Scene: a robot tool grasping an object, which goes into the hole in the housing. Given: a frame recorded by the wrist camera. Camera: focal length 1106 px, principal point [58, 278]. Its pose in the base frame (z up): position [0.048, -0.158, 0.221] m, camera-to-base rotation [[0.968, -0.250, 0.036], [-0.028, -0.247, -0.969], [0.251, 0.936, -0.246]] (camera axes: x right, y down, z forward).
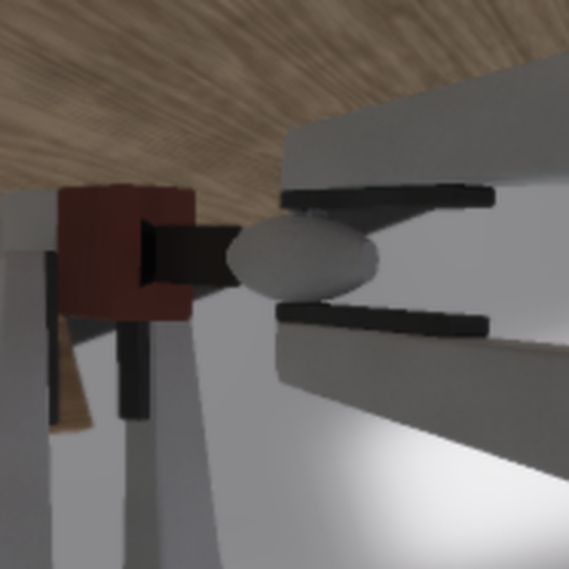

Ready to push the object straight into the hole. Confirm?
Yes. It's lined up and straight, so push it straight in.
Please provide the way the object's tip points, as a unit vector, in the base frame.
[-0.46, -0.81, -0.38]
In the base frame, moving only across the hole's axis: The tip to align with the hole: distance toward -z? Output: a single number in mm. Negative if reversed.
0.0
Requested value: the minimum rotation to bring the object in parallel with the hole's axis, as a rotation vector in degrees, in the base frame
[0, 0, 0]
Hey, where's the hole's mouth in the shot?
[154, 253]
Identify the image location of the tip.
[165, 254]
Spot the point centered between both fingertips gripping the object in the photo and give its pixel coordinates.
[294, 256]
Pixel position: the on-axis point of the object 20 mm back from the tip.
[269, 257]
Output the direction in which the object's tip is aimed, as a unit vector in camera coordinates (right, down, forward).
[-0.52, -0.04, 0.86]
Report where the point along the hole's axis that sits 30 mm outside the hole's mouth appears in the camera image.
[316, 259]
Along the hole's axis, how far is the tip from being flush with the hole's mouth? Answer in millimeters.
2.4 mm
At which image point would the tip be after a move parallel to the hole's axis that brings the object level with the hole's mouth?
[154, 253]
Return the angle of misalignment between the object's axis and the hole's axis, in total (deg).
0.0°
